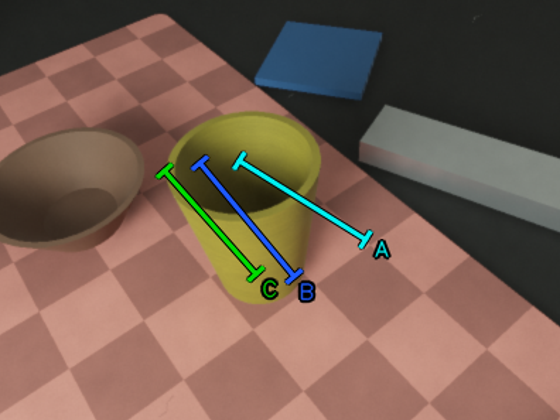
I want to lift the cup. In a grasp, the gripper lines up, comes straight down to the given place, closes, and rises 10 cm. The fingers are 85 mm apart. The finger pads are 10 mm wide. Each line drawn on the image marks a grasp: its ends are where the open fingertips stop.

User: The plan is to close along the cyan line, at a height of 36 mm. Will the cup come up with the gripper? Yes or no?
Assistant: No
